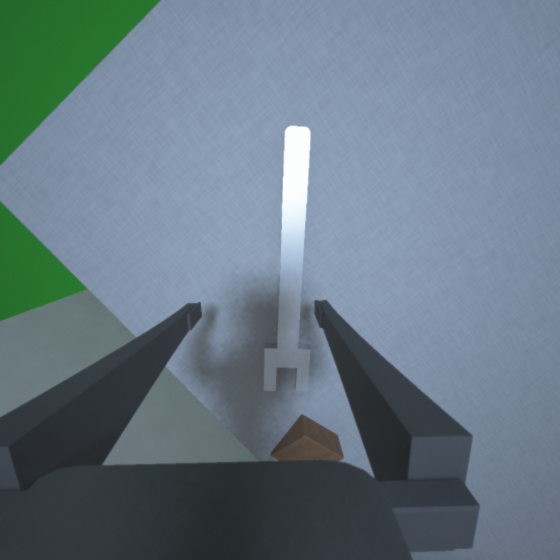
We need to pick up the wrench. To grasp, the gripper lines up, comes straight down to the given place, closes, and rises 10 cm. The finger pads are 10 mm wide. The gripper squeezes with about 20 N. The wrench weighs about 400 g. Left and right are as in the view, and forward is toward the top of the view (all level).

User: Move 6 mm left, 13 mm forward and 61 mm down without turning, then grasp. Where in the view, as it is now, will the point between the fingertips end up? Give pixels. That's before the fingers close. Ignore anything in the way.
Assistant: (255, 271)

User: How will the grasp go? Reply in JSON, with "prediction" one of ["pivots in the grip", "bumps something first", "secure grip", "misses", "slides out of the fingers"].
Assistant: {"prediction": "bumps something first"}

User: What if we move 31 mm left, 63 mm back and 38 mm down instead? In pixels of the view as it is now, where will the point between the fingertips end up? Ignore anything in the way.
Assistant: (225, 365)

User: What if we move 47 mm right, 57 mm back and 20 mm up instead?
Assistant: (332, 405)
